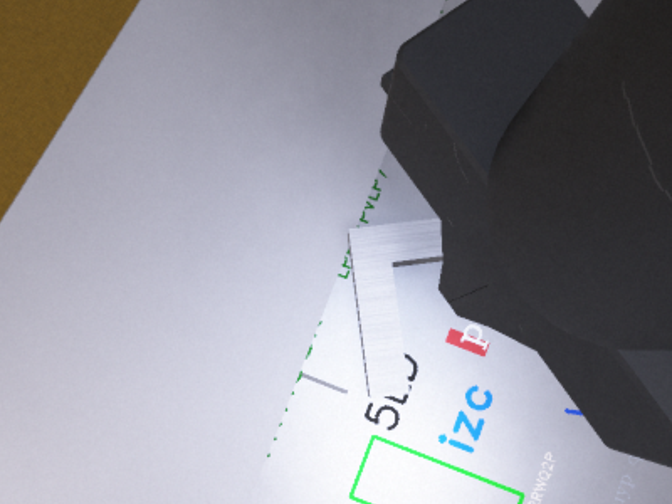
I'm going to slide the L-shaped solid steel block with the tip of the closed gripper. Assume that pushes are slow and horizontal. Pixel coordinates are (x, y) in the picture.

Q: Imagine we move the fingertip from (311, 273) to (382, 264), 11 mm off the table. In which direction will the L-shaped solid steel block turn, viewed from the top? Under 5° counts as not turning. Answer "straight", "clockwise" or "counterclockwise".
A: clockwise
